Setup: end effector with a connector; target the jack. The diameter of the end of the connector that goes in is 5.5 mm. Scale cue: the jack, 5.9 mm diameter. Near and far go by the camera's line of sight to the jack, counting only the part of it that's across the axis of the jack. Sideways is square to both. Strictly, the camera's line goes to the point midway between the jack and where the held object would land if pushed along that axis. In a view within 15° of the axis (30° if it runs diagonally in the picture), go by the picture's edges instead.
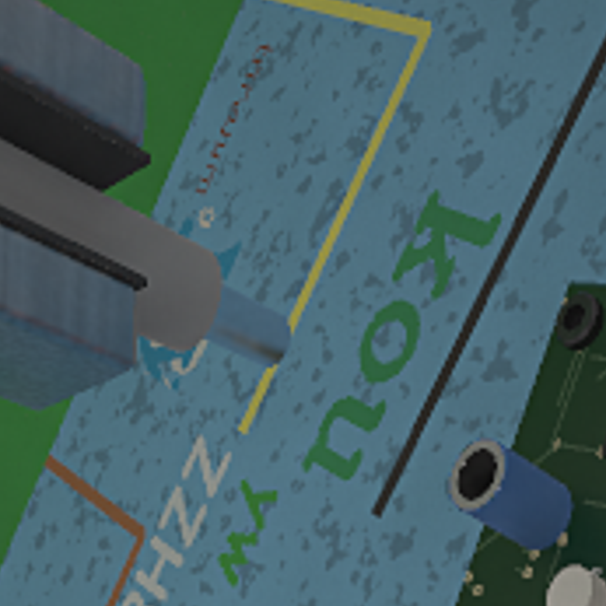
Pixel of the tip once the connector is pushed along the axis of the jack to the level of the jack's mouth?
[422, 432]
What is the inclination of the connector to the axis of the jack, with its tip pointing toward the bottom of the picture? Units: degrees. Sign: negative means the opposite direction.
-5
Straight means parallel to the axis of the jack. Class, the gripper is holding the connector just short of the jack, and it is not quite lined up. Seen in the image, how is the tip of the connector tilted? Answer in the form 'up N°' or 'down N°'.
up 5°
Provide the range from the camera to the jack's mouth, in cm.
15.9 cm
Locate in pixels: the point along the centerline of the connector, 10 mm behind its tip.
[198, 304]
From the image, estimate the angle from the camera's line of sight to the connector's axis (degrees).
55
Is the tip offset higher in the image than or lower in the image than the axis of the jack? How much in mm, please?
0.8 mm higher
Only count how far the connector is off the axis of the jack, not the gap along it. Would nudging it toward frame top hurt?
Yes
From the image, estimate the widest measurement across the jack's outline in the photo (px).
54
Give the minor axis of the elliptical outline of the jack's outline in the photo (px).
35
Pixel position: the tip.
[279, 343]
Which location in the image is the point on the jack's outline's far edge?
[462, 465]
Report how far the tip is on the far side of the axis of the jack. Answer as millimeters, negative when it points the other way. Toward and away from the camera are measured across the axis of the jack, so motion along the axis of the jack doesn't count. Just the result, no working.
11.8
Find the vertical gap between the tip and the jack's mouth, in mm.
21.5
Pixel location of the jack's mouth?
[477, 474]
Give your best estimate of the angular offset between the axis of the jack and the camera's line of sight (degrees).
49
